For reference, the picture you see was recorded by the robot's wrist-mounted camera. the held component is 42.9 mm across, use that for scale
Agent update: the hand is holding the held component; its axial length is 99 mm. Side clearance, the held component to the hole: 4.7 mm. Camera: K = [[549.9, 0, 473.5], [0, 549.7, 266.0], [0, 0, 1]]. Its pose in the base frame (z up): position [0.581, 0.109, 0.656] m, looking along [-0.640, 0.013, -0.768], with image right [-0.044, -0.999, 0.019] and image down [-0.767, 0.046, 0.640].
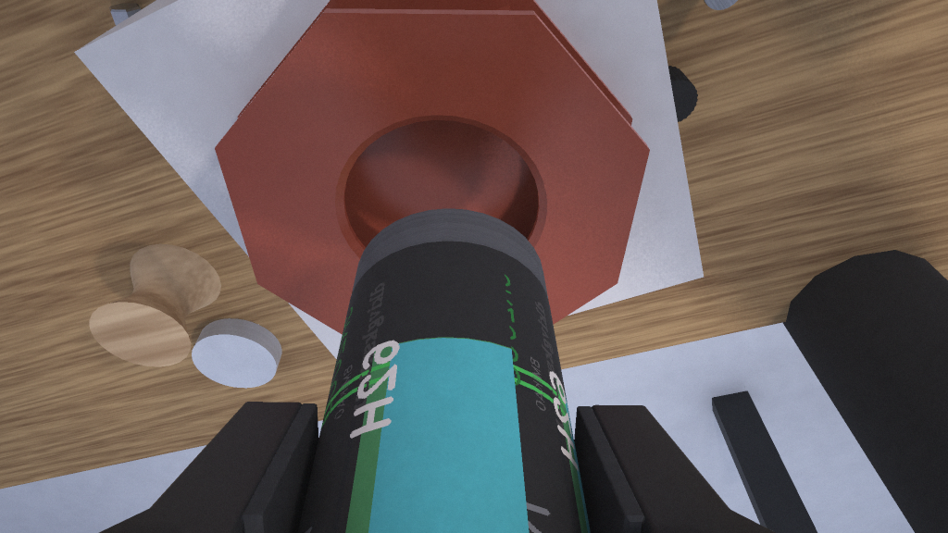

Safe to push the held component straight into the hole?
Yes. It's lined up and straight, so slide it straight in.

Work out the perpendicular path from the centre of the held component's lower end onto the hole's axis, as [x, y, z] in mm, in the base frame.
[1.2, 2.6, 0.0]

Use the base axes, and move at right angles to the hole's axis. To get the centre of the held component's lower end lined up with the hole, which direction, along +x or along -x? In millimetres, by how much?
+x, 1.2 mm

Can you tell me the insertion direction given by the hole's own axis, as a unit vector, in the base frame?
[0.00, 0.00, -1.00]

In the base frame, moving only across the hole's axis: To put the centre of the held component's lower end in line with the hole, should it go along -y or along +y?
+y

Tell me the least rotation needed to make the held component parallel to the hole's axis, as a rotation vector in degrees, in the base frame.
[0, 0, 0]

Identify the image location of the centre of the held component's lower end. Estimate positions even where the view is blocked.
[450, 280]

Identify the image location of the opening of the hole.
[441, 214]

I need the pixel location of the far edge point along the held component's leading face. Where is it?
[448, 337]

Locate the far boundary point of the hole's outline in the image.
[440, 286]

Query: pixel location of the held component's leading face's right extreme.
[533, 283]

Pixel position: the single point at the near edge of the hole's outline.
[444, 123]

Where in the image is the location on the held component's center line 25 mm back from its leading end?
[449, 363]

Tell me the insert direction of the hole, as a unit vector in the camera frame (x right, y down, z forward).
[-0.02, -0.64, 0.77]

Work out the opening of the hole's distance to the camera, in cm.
14.8 cm

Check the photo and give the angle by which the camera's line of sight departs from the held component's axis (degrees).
41.3°

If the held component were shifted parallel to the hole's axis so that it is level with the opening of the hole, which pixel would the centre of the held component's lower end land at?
[452, 217]

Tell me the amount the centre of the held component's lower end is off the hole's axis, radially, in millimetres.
2.9 mm
